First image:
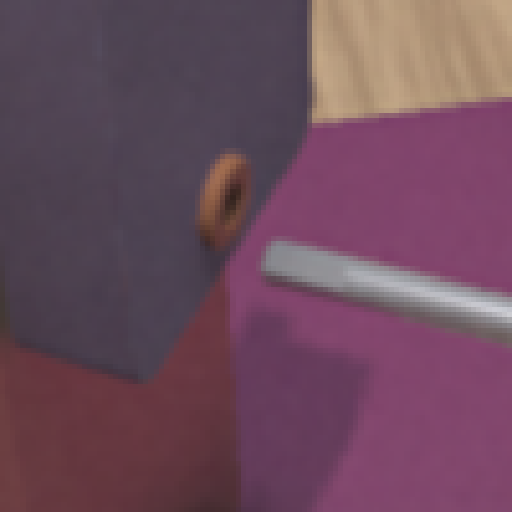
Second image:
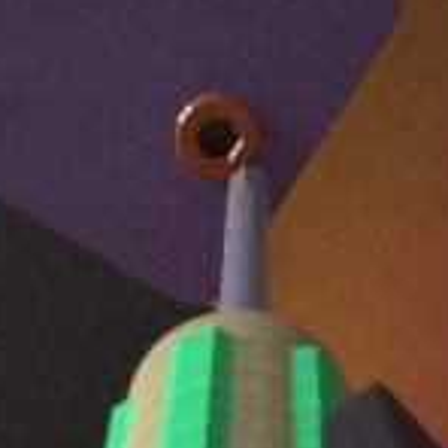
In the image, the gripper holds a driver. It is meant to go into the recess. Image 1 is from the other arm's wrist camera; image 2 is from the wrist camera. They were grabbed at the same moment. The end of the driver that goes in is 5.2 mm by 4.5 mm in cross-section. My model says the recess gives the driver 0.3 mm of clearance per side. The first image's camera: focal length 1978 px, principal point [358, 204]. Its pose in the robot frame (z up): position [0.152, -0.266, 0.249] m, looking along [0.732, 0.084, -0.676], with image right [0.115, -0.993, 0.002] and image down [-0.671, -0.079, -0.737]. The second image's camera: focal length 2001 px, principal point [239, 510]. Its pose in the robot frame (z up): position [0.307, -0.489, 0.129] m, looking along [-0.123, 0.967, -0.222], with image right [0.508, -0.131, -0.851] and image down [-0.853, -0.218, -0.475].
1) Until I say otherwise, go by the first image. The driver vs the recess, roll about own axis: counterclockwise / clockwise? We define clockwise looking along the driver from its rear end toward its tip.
clockwise
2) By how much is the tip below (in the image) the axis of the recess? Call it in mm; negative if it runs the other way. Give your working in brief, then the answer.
Tip at [268, 261], recess at [233, 204]
Gap along the axis ≈ 4.9 mm
Pushed straight in, it lands at [229, 250]
Its miss has a component of 44.8 px down in the image
Scale that way ≈ 8.76 px/mm
Offset = 44.8 / 8.76 = 5.1 mm
Answer: 5.1
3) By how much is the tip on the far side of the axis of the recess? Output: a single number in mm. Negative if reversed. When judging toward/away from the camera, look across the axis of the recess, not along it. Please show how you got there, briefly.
The first image: tip at [268, 261], recess at [233, 204]
The second image: tip at [249, 184], recess at [218, 139]
Let g be the gap along the axis, d the offset away from the first image's camera, and s the offset downward in the first image
s ≈ 5.1 mm
In the first image it looks 5.6 mm out along the axis: 0.94 g + 0.33 d = 5.6
In the second image it looks 4.3 mm across the axis (right is positive): 0.96 d + 0.27 s = 4.3
Solving: g = 4.9 mm, d = 3.0 mm
Answer: 3.0
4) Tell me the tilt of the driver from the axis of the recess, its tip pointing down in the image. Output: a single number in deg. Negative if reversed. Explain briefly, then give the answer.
Tip at [268, 261]
20 mm back along its center line: [434, 302]
If it were straight, that would be at [432, 307]
The difference has a component of 5.5 px up in the image
At about 8.98 px/mm, that's 5.5 / 8.98 = 0.6 mm
Its rear end leans asin(0.6 / 20) = 2° that way, so its tip points down in the image
Answer: 2
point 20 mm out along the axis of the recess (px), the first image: [397, 250]
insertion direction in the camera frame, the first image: [-0.93, -0.25, 0.27]
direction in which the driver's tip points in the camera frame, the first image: [-0.94, -0.22, 0.27]
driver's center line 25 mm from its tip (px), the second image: [247, 241]
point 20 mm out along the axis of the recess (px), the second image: [215, 184]
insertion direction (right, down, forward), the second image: [0.01, -0.43, 0.90]
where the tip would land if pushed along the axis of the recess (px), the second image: [249, 173]
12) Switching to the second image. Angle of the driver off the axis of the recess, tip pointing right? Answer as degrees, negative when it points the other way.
0
